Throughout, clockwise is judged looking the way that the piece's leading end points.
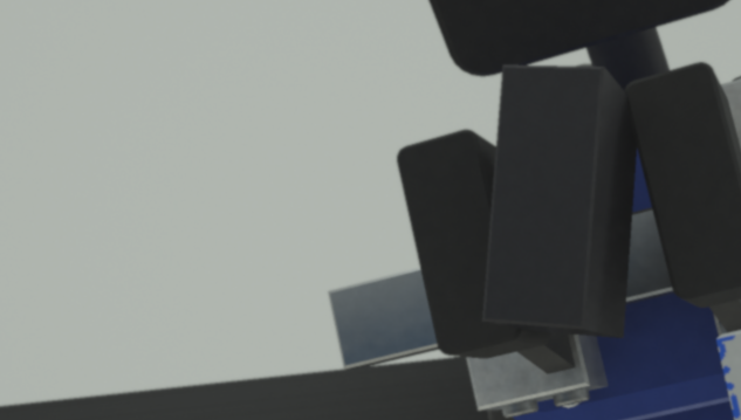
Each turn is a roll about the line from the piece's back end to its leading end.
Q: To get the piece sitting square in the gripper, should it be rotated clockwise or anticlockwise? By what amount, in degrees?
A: Clockwise, 18°
